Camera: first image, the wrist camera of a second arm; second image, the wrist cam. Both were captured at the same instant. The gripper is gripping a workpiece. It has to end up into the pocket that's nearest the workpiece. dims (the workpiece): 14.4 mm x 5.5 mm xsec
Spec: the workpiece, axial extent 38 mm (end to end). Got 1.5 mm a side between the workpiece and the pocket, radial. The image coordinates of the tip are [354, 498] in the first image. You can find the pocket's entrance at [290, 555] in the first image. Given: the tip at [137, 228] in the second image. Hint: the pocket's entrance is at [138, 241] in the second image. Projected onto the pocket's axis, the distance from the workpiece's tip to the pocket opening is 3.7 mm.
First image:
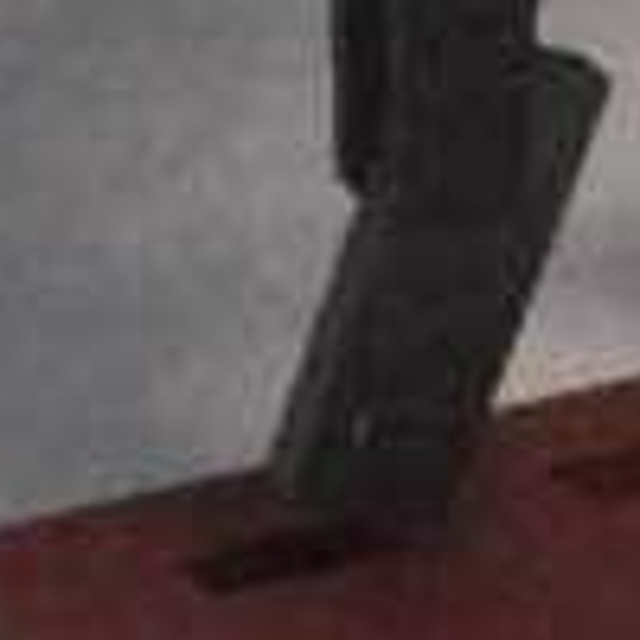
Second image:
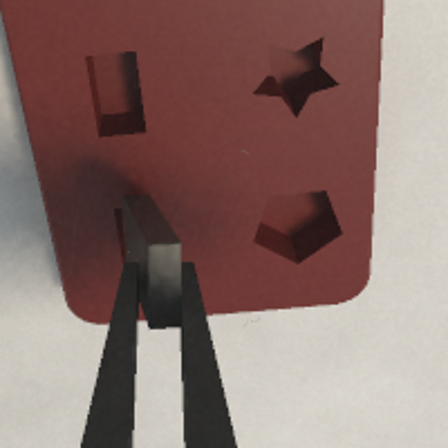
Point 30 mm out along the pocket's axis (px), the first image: [276, 189]
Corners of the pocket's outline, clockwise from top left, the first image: [166, 562], [360, 514], [413, 549], [217, 599]
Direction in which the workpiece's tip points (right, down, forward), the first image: [-0.33, 0.86, 0.39]
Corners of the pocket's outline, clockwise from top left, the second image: [113, 208], [153, 205], [162, 271], [124, 274]
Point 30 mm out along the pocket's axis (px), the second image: [135, 332]
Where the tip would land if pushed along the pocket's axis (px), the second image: [137, 218]
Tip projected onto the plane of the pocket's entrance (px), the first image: [356, 542]

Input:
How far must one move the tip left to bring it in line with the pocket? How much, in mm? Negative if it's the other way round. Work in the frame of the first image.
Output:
+5.2

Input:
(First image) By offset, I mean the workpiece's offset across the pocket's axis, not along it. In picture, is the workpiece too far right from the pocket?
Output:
Yes

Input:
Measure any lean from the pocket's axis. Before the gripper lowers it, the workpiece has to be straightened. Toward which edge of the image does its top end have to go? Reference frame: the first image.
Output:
Left

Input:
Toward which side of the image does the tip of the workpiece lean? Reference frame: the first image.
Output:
Left

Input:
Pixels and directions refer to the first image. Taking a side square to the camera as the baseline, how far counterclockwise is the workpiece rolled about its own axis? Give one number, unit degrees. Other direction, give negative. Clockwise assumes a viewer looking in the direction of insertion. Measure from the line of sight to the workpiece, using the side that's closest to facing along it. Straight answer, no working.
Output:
+31

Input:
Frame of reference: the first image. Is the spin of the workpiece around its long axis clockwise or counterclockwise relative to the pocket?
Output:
Clockwise

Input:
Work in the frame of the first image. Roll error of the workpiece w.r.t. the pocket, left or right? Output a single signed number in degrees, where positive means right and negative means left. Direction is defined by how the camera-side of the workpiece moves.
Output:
-6

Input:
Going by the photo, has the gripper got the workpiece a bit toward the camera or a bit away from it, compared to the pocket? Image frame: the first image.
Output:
A bit away from the camera, 2.2 mm.

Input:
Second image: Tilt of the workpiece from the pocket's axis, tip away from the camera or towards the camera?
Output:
Away

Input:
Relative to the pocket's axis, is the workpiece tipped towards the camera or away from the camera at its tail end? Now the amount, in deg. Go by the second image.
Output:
19° towards
